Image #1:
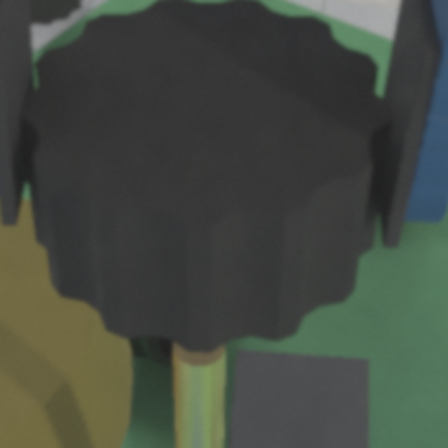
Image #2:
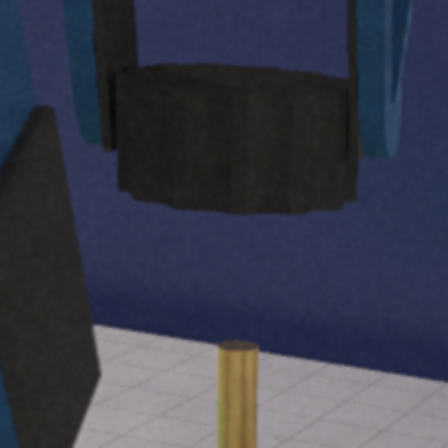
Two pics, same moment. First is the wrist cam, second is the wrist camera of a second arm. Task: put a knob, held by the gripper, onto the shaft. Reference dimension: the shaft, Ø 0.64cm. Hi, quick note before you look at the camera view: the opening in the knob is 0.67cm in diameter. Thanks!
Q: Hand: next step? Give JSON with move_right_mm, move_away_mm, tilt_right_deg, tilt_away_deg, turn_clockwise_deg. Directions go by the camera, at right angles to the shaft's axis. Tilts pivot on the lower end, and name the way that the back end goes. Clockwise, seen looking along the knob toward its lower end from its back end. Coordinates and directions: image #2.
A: {"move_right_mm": 0.1, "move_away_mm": -2.8, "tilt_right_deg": 0, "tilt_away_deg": 0, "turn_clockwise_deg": 0}
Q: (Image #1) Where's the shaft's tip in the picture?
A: (199, 346)
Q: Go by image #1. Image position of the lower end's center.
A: (204, 223)
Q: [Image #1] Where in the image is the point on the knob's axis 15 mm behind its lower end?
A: (204, 112)
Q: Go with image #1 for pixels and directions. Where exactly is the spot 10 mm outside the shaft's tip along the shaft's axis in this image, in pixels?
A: (198, 290)
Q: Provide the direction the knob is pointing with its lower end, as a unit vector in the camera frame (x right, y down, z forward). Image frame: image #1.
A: [0.01, 0.71, 0.71]
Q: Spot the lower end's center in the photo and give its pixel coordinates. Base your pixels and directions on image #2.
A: (238, 192)
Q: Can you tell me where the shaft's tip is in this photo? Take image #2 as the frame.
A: (238, 345)
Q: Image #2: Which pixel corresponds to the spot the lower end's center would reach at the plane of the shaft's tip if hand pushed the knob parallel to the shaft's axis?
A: (237, 341)
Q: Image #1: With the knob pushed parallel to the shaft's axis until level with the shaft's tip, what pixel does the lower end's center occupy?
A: (204, 363)
